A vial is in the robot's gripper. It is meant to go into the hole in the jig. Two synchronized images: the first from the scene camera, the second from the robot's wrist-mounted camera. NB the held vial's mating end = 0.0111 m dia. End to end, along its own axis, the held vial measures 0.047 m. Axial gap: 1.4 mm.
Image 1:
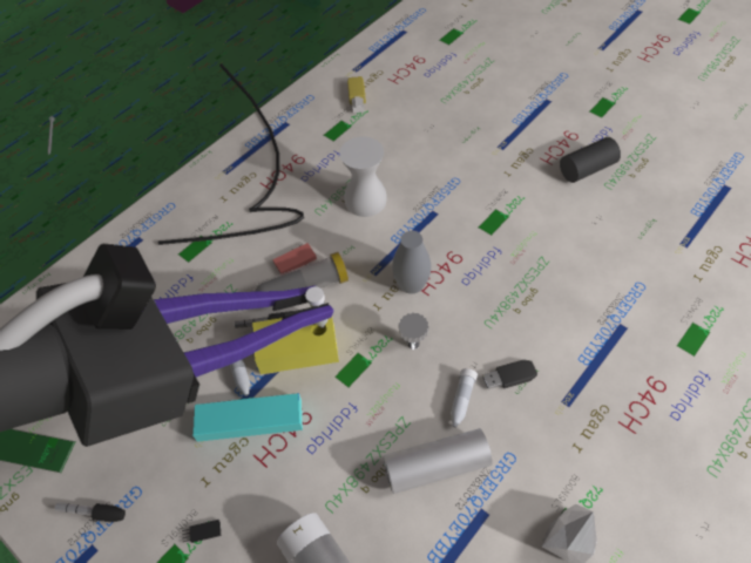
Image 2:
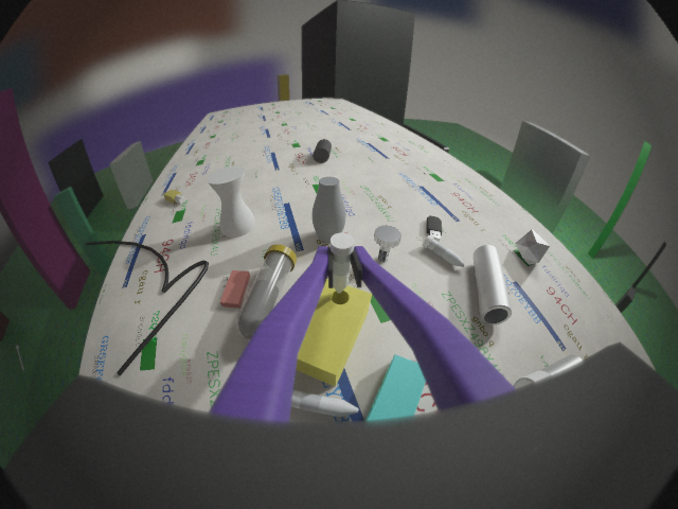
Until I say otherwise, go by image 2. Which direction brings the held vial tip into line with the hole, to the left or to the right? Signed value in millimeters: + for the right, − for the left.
0.9
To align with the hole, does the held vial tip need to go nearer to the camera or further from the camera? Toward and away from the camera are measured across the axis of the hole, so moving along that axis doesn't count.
Nearer
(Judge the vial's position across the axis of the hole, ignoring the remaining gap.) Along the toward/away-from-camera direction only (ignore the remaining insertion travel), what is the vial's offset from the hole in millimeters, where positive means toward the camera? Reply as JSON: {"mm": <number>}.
{"mm": -3.6}
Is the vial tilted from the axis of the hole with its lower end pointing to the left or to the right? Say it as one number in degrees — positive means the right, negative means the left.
0
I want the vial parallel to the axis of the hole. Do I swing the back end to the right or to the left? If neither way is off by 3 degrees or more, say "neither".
neither
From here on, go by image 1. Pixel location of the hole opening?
(318, 329)
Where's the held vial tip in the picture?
(322, 325)
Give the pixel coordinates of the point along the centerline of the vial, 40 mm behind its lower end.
(315, 299)
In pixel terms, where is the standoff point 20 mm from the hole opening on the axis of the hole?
(316, 316)
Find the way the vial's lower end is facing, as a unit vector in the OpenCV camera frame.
[0.05, 0.55, 0.84]
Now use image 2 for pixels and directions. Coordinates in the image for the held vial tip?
(339, 291)
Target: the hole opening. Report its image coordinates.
(340, 297)
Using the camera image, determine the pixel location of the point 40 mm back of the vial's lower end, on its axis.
(341, 249)
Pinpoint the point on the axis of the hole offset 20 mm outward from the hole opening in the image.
(341, 278)
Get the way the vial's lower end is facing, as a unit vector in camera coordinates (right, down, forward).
[-0.04, 0.71, 0.70]
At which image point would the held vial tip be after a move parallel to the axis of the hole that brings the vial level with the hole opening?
(339, 293)
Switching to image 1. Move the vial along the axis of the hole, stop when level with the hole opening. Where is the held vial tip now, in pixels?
(322, 326)
